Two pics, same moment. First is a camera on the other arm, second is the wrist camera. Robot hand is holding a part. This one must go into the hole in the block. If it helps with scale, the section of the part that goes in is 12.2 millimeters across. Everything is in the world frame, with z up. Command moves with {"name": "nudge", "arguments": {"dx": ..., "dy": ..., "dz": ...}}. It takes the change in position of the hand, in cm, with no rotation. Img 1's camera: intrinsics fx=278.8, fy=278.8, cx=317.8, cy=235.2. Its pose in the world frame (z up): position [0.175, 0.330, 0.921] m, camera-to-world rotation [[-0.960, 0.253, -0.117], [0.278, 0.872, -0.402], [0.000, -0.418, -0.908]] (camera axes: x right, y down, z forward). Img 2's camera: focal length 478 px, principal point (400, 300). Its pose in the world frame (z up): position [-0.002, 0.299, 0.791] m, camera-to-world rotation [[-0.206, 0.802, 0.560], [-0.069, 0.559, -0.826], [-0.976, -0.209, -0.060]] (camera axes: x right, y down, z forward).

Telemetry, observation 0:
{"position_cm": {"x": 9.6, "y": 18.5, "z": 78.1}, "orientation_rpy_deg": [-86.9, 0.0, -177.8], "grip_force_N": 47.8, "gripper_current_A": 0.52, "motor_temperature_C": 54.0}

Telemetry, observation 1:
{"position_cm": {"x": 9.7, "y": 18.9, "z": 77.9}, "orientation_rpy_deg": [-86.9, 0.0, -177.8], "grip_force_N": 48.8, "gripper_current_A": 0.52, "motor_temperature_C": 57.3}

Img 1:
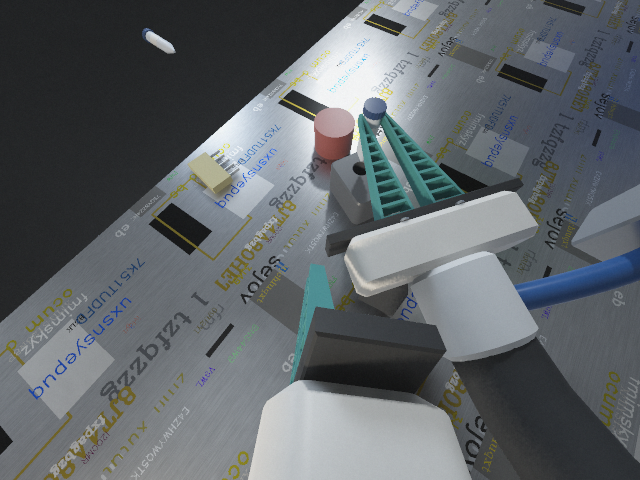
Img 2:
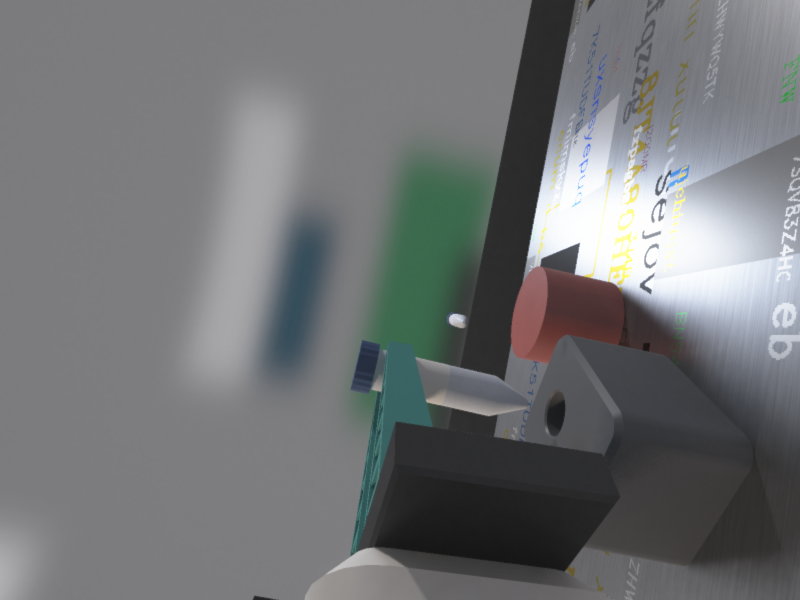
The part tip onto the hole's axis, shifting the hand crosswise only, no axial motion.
{"name": "nudge", "arguments": {"dx": 0.0, "dy": 0.2, "dz": 0.0}}
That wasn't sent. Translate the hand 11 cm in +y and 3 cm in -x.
{"name": "nudge", "arguments": {"dx": -3.0, "dy": 11.0, "dz": 0.0}}
